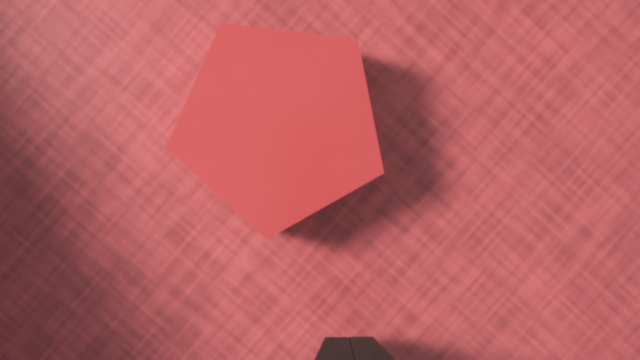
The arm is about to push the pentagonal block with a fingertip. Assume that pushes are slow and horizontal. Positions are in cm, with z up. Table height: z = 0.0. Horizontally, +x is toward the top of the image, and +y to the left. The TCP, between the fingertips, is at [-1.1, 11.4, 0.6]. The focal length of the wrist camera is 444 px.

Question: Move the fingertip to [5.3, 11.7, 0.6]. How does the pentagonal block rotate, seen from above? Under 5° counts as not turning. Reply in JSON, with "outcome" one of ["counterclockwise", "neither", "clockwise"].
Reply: {"outcome": "counterclockwise"}
